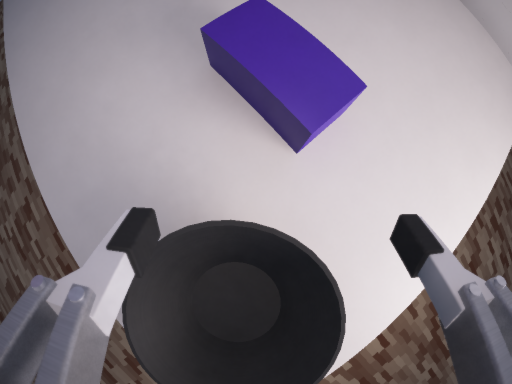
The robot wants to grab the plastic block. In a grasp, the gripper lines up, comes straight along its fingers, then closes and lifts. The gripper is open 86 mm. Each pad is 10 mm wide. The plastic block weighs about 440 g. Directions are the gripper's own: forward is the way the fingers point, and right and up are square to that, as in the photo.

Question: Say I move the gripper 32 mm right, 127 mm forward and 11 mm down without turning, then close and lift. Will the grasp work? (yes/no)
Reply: no

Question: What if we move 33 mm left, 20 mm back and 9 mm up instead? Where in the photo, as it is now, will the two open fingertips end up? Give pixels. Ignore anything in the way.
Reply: [49, 229] and [328, 249]

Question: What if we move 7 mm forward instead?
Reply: [164, 210] and [386, 215]
